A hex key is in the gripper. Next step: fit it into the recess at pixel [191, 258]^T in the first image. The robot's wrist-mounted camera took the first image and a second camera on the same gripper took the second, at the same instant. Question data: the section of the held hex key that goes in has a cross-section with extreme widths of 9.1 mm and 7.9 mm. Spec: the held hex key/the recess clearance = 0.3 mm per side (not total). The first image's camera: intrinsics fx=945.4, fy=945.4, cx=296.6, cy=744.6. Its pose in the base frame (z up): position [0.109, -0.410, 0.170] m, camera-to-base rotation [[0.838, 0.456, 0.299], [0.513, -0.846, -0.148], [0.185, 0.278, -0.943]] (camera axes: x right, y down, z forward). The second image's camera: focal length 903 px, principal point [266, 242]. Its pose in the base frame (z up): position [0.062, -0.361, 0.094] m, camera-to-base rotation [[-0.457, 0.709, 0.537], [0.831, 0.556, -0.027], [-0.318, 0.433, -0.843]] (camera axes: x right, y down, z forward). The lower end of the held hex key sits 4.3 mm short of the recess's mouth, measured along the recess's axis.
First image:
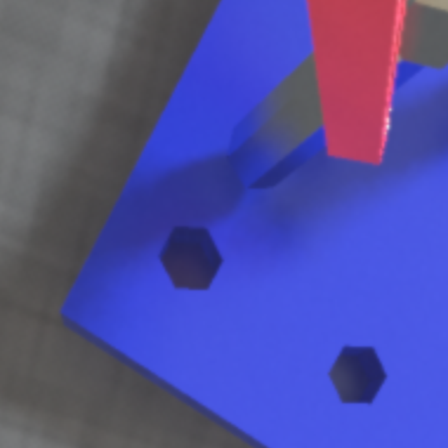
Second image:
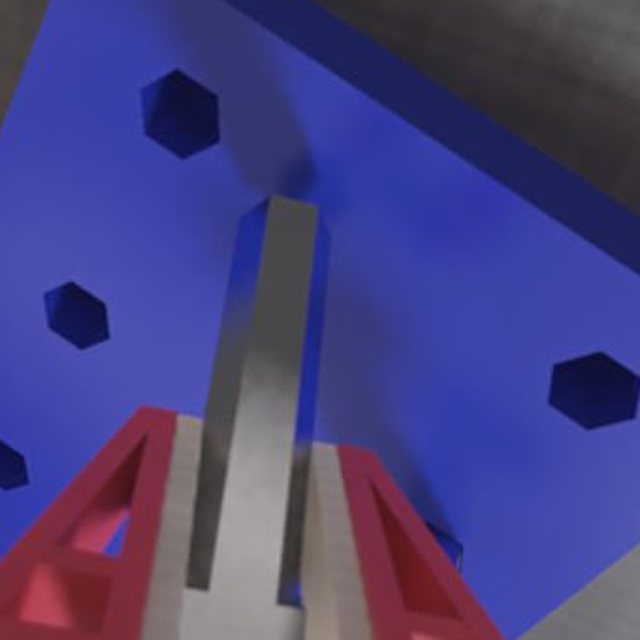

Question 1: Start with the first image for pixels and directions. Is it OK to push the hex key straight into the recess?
Not yet. Tilt the hex key's rear end 23° to the left and 10° toward the bottom of the picture, pivoting on its leading end. Turn it 13° clockwise, as seen from its rear end. Move the hex key 8.6 mm to the left and 12.2 mm toward the bottom of the picture. Then push it straight in.
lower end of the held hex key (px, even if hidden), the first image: [251, 159]
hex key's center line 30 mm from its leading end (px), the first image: [382, 45]
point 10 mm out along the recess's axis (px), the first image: [196, 243]
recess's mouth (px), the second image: [180, 115]
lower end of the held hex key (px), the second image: [286, 222]
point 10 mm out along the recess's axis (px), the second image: [136, 150]
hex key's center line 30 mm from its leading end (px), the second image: [246, 518]
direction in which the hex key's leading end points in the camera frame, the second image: [0.12, -0.76, 0.64]
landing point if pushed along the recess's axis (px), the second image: [299, 205]
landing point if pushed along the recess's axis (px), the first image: [247, 168]
